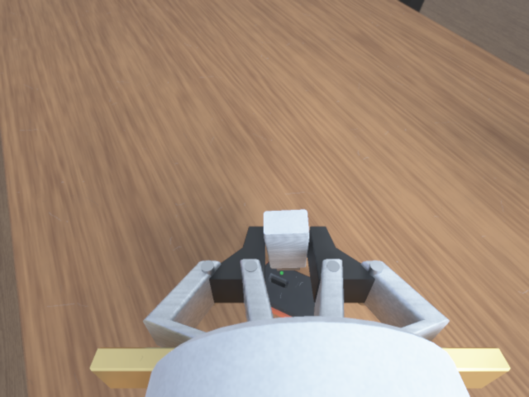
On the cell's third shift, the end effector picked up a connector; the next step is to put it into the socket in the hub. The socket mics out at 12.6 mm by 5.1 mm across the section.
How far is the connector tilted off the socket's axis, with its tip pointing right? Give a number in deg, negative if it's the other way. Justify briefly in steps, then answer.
Tip at (288, 266)
50 mm back along its center line: (285, 223)
If it were straight, that would be at (298, 228)
The difference has a component of 12.5 px left
At about 2.69 px/mm, that's 12.5 / 2.69 = 4.6 mm
Its rear end leans asin(4.6 / 50) = 5° that way, so its tip points right
Answer: +5
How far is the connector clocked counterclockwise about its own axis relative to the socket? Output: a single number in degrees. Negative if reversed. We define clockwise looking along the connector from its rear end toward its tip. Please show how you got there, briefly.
Across its tip, its midline runs from (276, 266) to (299, 265)
Matched to the socket, that would run from (277, 262) to (299, 270)
So it's rolled about 24° counterclockwise
Answer: +24
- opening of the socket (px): (278, 280)
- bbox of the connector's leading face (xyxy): [276, 261, 300, 270]
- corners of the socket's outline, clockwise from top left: (270, 273), (289, 281), (286, 288), (267, 280)
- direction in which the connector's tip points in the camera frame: [0.09, 0.53, 0.84]
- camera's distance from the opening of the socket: 18.5 cm
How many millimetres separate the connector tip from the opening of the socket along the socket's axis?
Hard to tell when looking along the axis: roughly 17 to 37 mm. A side view would help.
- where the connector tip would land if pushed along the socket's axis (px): (284, 281)
